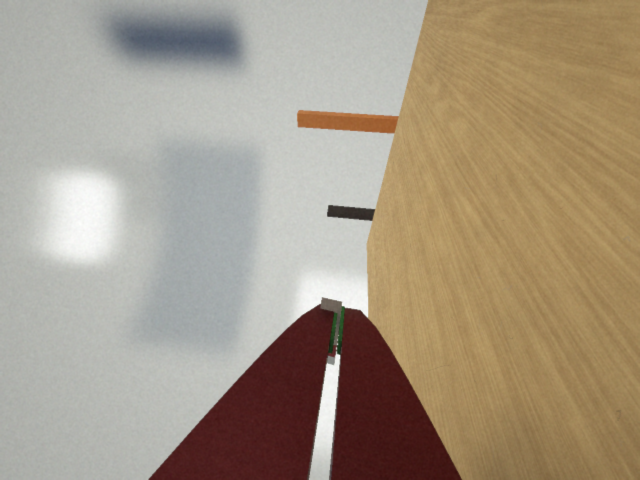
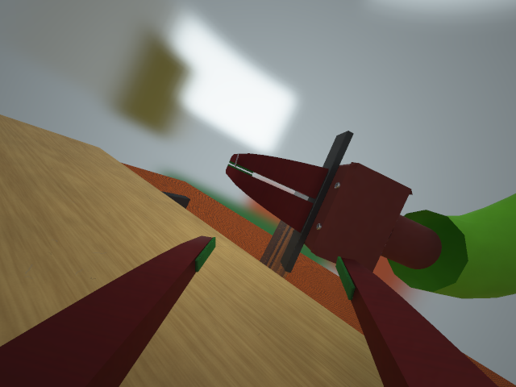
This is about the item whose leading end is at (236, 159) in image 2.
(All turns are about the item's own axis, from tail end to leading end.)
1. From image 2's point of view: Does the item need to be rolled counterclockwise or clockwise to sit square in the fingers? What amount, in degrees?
Clockwise, 7°
